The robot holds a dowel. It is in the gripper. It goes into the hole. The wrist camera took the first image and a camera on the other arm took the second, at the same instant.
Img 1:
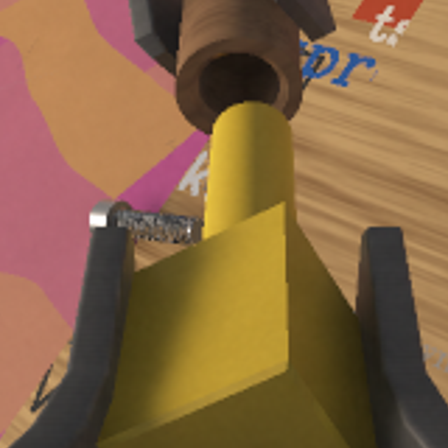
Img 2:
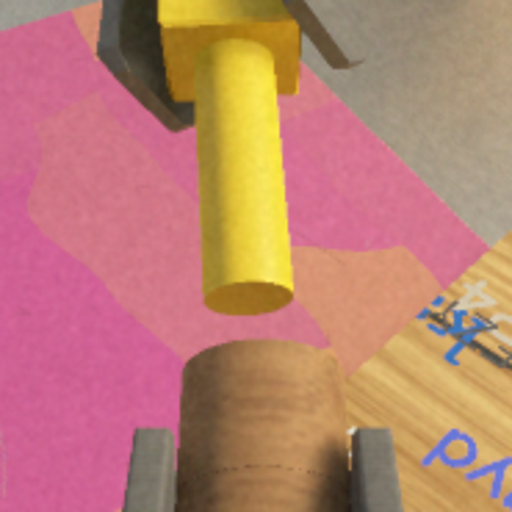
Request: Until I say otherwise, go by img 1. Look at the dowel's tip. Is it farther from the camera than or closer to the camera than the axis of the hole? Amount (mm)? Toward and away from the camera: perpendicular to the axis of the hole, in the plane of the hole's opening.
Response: 0 mm
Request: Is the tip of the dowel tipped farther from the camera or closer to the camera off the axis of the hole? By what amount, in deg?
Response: farther, 9 degrees
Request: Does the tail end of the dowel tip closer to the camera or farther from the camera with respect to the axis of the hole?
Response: closer
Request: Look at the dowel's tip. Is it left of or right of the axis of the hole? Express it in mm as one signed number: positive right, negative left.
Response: 2
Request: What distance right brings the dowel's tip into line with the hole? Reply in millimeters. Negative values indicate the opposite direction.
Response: -2
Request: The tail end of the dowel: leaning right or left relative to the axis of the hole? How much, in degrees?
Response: left, 1 degree
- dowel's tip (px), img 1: (252, 137)
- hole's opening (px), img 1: (239, 91)
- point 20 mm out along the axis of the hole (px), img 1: (237, 194)
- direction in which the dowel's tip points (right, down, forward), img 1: [-0.01, -0.40, 0.92]
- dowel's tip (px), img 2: (248, 299)
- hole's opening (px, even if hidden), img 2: (262, 377)
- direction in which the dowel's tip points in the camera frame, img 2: [0.07, 0.88, -0.47]
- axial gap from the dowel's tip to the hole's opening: 10 mm
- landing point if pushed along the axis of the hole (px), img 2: (247, 380)
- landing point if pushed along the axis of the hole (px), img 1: (252, 90)
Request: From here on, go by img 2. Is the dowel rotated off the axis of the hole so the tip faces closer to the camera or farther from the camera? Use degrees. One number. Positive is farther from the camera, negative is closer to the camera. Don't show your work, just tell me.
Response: 8
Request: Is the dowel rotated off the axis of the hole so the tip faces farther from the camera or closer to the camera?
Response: farther
